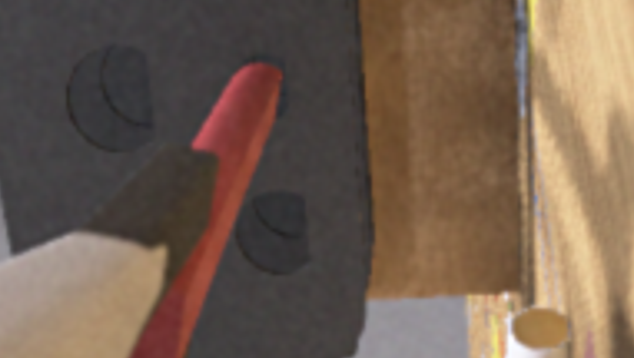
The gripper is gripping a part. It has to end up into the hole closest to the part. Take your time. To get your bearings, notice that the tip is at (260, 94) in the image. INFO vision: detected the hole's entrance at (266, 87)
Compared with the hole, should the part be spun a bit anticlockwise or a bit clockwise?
anticlockwise
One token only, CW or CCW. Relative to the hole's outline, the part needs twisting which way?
CCW
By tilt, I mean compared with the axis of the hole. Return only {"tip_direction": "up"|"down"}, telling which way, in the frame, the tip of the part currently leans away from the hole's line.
{"tip_direction": "up"}
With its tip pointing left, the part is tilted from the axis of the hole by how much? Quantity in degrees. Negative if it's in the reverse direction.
0
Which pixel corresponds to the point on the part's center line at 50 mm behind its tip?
(215, 188)
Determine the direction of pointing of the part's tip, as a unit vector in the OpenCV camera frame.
[-0.02, -0.46, 0.89]
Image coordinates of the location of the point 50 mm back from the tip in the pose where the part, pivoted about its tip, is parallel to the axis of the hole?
(210, 158)
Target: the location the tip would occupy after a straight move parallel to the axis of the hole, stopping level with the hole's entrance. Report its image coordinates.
(266, 86)
